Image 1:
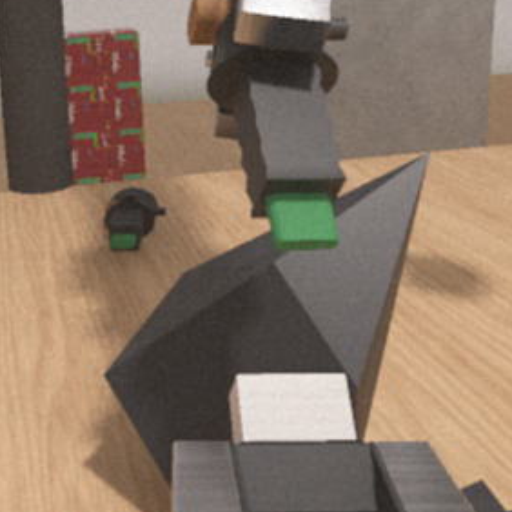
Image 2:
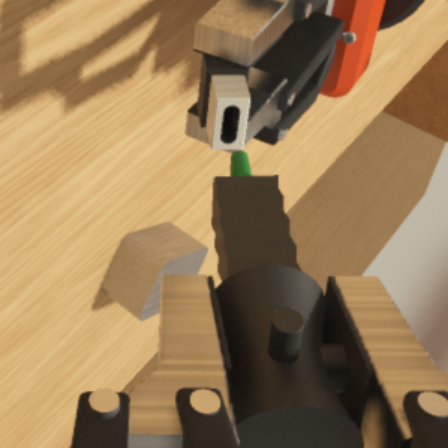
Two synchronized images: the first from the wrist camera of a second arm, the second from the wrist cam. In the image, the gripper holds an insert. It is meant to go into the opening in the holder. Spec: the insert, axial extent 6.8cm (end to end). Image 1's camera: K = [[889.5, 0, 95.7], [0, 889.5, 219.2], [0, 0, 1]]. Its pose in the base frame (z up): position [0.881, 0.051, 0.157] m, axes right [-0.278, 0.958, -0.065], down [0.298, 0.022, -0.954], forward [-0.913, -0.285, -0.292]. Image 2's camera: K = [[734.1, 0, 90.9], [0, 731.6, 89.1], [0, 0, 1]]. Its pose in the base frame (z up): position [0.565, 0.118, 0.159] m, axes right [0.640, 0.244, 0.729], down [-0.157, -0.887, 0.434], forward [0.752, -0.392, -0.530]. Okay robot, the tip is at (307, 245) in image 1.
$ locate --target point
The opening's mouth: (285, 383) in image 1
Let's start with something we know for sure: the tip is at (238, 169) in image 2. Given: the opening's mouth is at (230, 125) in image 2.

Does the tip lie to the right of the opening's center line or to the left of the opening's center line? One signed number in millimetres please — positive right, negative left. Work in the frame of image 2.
0
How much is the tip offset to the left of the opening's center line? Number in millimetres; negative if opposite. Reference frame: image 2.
0
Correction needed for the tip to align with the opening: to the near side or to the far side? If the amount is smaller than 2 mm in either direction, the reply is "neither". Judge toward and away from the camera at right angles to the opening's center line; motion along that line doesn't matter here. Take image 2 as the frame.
Far side
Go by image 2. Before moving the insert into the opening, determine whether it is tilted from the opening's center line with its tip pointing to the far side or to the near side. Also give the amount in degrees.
2° to the near side
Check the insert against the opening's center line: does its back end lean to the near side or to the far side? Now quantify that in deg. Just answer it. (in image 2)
2° to the far side
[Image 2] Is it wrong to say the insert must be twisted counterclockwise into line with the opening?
Yes
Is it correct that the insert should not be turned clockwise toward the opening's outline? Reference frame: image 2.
No
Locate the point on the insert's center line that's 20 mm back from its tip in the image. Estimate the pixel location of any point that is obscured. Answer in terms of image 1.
(289, 160)
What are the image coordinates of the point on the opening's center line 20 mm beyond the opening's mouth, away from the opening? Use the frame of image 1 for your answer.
(271, 279)
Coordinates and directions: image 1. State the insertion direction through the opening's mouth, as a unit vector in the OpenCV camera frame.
[0.01, 0.85, -0.52]
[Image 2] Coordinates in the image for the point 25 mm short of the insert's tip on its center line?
(253, 250)
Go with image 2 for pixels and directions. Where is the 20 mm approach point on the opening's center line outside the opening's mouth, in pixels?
(240, 172)
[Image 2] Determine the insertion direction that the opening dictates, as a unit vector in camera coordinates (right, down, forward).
[0.02, -0.56, 0.83]
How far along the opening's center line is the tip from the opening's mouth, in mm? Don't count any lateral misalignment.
29 mm
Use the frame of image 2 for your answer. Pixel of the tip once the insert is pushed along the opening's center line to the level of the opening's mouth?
(223, 100)
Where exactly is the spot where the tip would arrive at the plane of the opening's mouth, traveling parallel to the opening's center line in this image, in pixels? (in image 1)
(329, 388)
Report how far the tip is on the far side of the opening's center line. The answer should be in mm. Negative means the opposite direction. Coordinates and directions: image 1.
5
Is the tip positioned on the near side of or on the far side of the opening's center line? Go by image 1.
Far side
